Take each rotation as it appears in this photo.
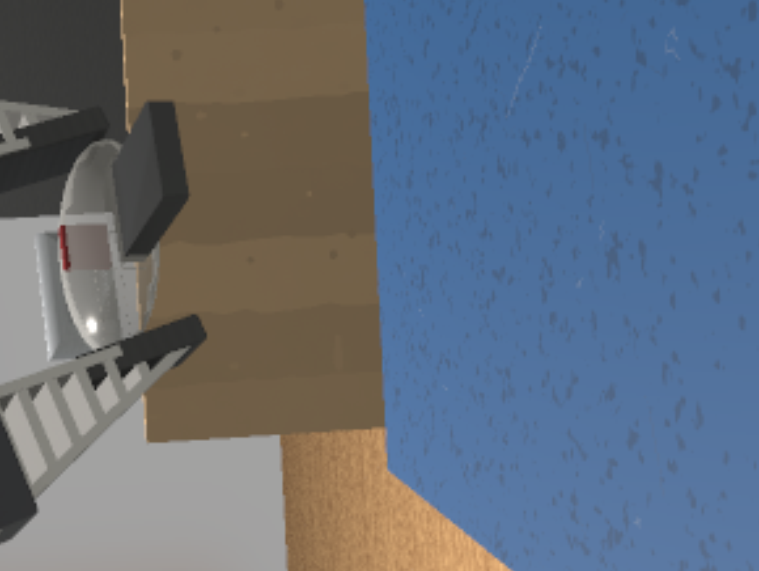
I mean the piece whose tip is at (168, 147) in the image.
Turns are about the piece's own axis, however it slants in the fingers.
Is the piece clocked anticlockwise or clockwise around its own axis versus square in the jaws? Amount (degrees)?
16.6° clockwise
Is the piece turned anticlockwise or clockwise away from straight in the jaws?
Clockwise
